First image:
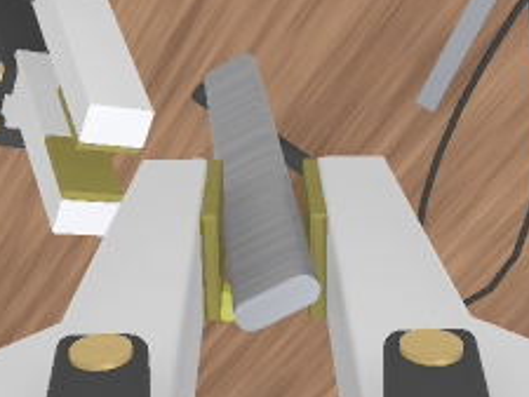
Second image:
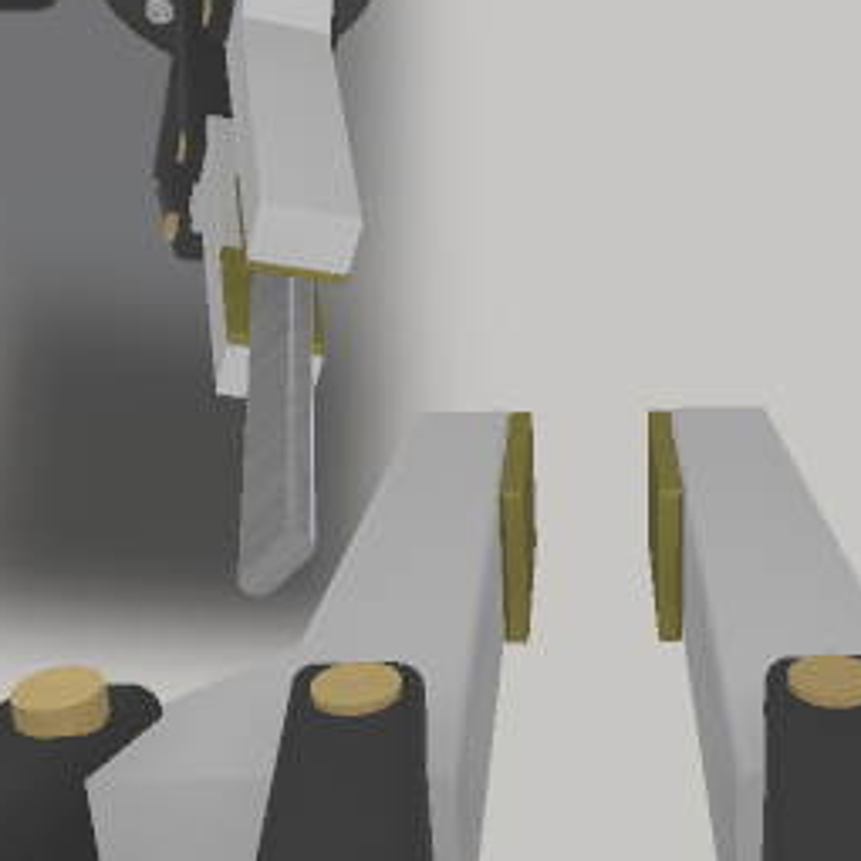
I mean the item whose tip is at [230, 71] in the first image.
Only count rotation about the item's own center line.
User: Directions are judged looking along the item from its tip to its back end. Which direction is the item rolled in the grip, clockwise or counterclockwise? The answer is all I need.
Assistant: Clockwise
